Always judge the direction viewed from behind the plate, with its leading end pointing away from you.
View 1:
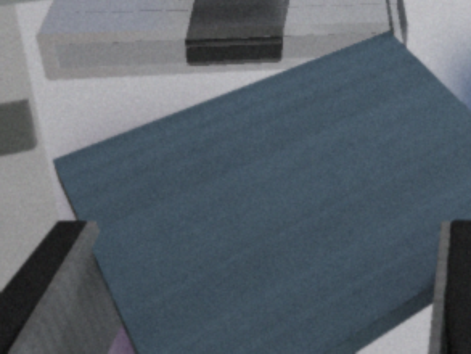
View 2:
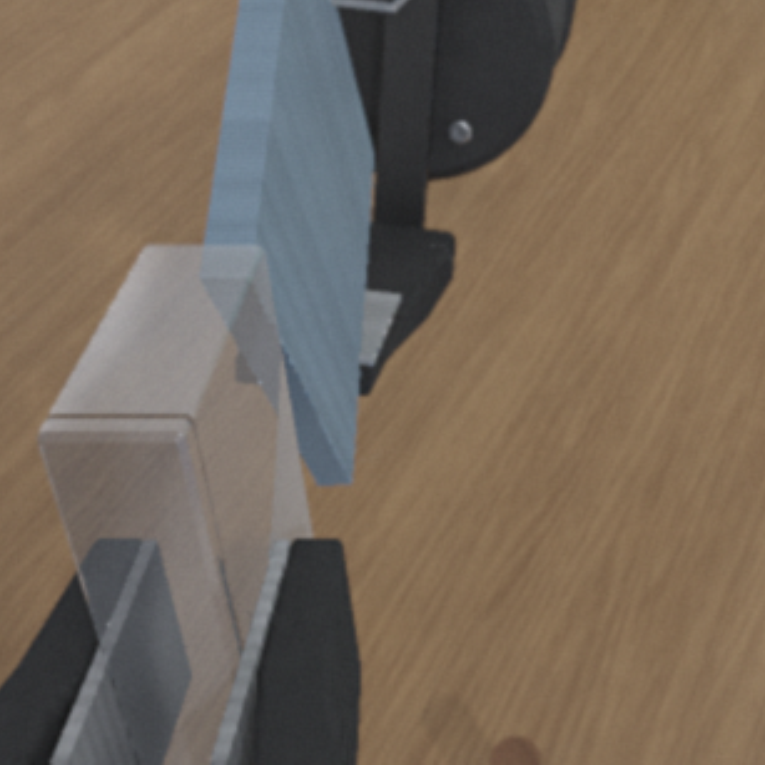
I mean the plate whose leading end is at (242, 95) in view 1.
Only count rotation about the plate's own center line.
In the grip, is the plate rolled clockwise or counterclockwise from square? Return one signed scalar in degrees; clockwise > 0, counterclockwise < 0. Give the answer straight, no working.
9.2
